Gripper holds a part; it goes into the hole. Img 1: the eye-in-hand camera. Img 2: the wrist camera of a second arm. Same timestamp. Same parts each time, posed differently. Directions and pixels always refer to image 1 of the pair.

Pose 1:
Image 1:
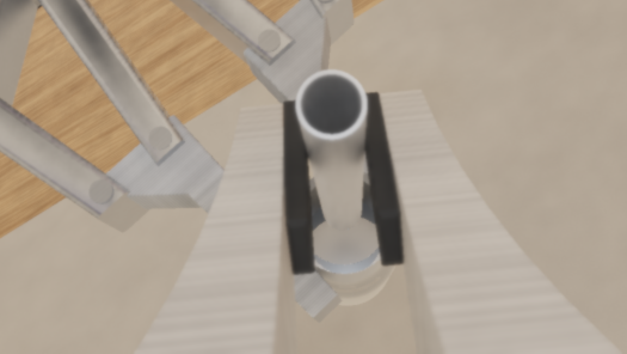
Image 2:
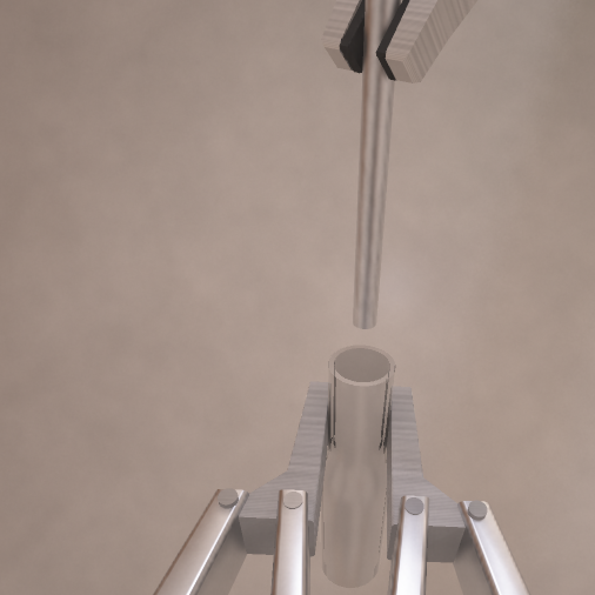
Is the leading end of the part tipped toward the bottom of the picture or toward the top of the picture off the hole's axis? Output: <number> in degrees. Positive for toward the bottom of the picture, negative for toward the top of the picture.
0
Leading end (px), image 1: [342, 210]
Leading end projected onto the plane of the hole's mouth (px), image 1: [343, 219]

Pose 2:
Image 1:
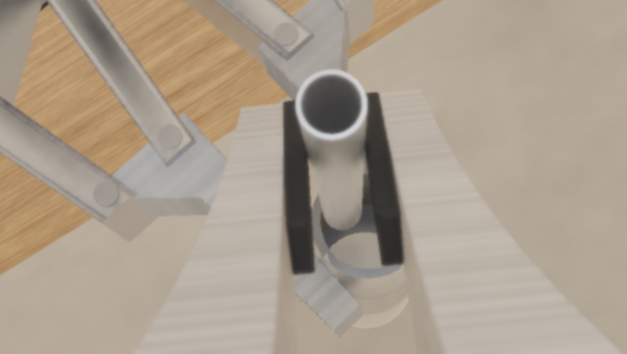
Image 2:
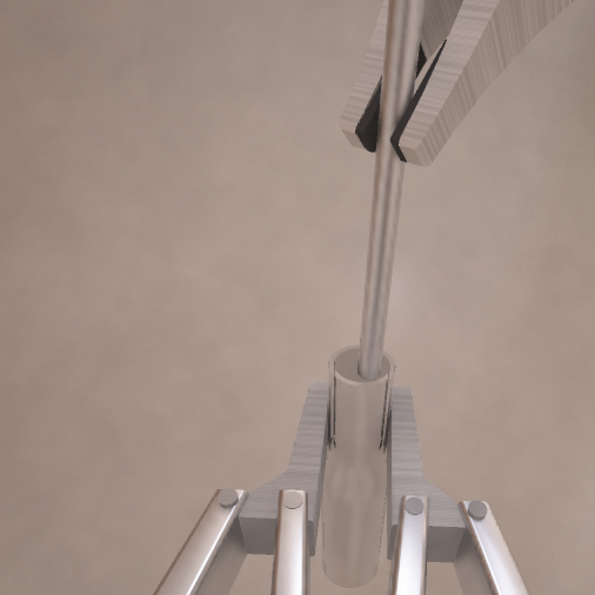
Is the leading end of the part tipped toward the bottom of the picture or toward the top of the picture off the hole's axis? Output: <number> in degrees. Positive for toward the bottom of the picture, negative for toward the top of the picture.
-2
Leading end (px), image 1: [342, 210]
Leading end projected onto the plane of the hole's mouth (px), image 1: [342, 211]

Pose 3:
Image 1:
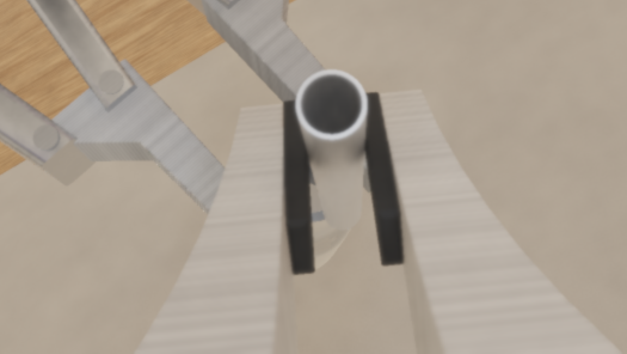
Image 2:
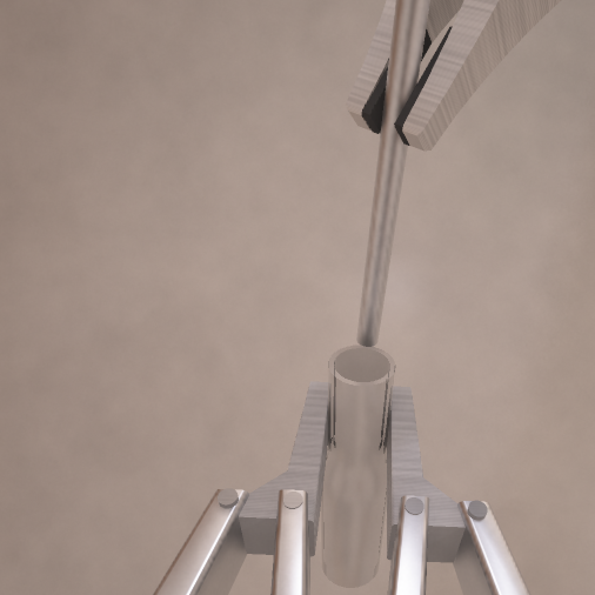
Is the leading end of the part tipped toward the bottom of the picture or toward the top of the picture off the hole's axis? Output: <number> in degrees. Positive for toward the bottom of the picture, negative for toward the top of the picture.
0
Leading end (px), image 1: [342, 210]
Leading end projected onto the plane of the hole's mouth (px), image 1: [341, 212]

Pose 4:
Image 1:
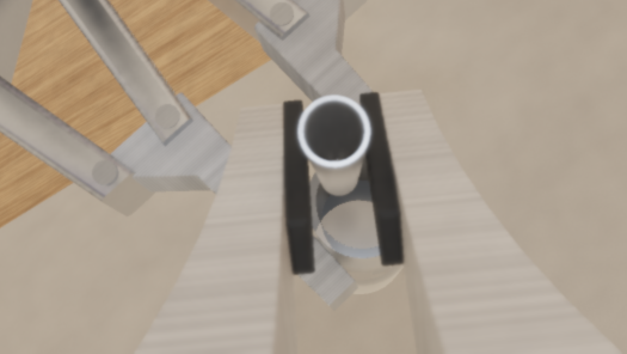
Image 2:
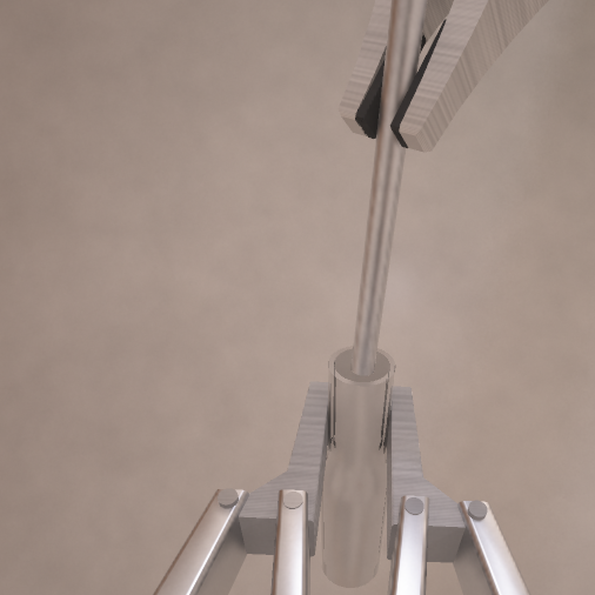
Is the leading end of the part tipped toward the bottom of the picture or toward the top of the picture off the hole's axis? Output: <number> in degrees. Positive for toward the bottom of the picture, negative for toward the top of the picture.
-5
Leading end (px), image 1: [339, 176]
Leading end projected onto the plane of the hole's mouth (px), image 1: [339, 178]

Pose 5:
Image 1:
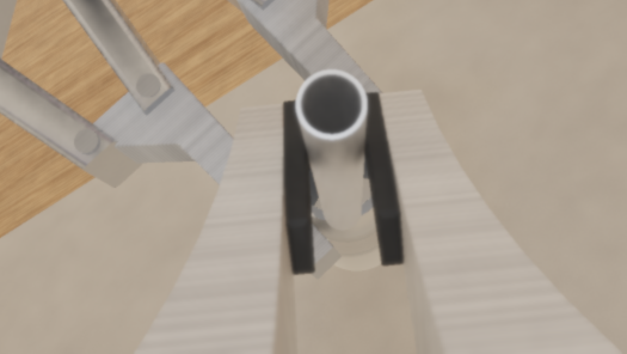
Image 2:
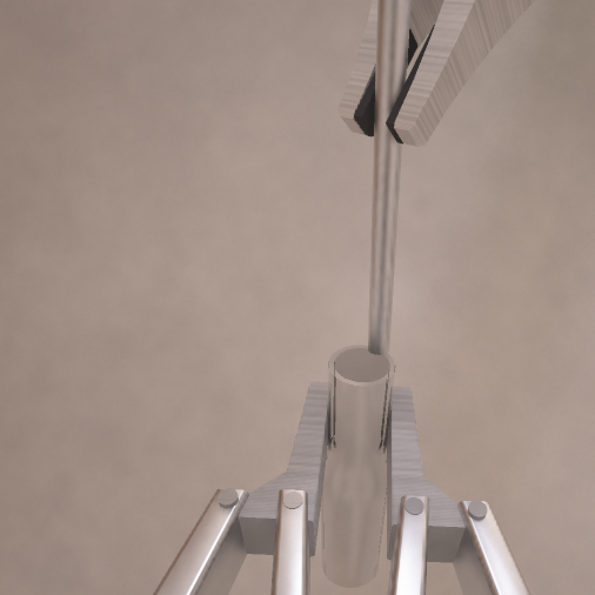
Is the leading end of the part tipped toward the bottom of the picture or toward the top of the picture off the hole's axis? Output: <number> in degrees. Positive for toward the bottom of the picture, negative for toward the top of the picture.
0
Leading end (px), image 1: [342, 210]
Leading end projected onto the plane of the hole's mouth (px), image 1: [342, 211]
